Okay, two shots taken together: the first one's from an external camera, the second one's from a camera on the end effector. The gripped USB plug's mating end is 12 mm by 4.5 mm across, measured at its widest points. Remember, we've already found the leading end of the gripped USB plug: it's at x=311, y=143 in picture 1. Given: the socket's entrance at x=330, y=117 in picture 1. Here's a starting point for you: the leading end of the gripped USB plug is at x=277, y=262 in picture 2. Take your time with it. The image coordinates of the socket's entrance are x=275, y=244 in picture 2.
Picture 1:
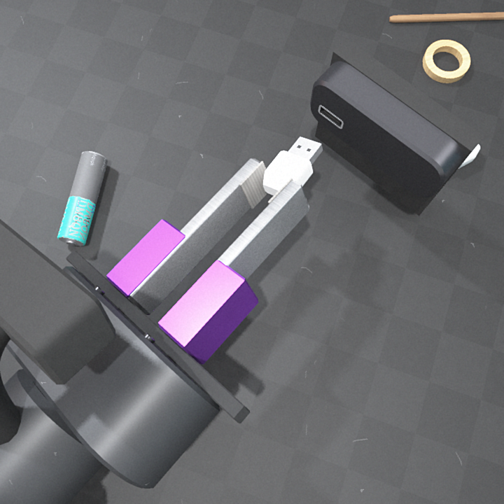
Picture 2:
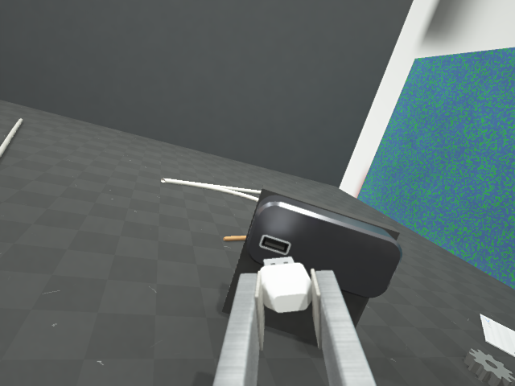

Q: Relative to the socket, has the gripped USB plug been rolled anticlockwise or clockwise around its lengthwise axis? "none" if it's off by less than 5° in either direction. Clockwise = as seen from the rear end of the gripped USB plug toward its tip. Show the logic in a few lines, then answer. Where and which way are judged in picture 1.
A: Across its tip, its midline runs from x=300, y=139 to x=322, y=146
Matched to the socket, that would run from x=300, y=136 to x=322, y=150
So it's rolled about 22° anticlockwise
Final answer: anticlockwise

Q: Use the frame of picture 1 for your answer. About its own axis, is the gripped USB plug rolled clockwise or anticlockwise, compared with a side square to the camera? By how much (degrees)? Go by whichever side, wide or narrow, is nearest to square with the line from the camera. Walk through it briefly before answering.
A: Across its tip, its midline runs from x=300, y=139 to x=322, y=146
Square to the camera, that would run from x=301, y=135 to x=321, y=151
So it's rolled about 34° anticlockwise
Final answer: anticlockwise, 34°

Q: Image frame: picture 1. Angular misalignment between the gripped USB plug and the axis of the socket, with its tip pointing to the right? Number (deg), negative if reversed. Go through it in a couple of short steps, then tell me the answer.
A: Tip at x=311, y=143
30 mm back along its center line: x=275, y=189
If it were straight, that would be at x=268, y=188
The difference has a component of 5.2 px to the right
At about 2.25 px/mm, that's 5.2 / 2.25 = 2.3 mm
Its rear end leans asin(2.3 / 30) = 4° that way, so its tip points to the left
Final answer: -4

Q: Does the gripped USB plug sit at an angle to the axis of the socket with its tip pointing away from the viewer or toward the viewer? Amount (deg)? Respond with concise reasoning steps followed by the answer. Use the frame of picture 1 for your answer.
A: If it were straight, the gripped USB plug would be seen about 65° from end-on
It's seen about 59° from end-on
Its rear end leans 65 - 59 = 6° toward the viewer, so its tip points away from the viewer
Final answer: away, 6°
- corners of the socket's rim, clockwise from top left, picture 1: x=320, y=106, x=342, y=122, x=340, y=127, x=319, y=112
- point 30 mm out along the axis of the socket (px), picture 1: x=289, y=161
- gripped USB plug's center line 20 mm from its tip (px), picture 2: x=285, y=285
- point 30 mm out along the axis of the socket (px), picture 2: x=274, y=276
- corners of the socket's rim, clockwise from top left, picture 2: x=264, y=235, x=289, y=244, x=285, y=253, x=260, y=245
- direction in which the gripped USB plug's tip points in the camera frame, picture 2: [-0.06, -0.17, 0.98]
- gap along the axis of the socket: 15.9 mm
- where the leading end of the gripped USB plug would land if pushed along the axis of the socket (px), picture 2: x=277, y=247
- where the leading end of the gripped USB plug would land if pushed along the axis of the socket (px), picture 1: x=333, y=120
